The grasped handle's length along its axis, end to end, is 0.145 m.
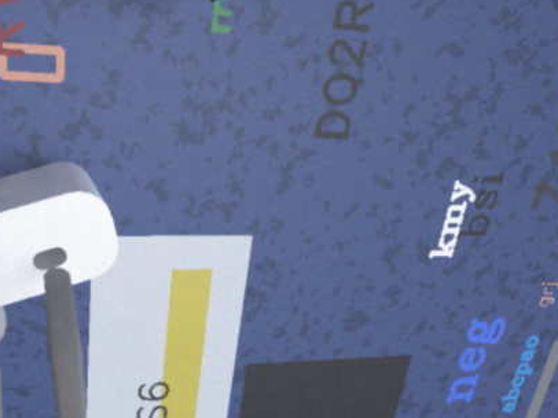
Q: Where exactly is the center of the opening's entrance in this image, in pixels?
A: [50, 258]

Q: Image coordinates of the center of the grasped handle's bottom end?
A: [56, 270]

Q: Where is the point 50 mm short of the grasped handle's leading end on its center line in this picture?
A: [65, 351]

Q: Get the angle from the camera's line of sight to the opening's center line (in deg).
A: 21°

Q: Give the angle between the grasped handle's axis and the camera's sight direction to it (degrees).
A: 27°

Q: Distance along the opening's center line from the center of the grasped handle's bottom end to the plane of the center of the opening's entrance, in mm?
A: 7.2 mm

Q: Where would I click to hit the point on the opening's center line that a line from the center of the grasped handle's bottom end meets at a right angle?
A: [51, 265]

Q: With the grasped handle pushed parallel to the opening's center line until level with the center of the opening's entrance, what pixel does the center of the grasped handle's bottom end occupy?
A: [54, 263]

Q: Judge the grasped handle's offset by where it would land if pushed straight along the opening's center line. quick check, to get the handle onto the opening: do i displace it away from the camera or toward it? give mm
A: toward the camera, 2.1 mm

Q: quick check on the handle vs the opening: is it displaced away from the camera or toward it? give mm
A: away from the camera, 2.1 mm

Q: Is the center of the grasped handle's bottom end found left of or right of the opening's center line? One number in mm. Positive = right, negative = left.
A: 1.2

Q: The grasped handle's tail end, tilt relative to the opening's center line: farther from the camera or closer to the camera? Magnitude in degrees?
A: Farther, 5°

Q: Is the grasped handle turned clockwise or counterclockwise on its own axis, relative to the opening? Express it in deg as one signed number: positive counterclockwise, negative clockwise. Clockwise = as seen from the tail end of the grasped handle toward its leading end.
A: -15
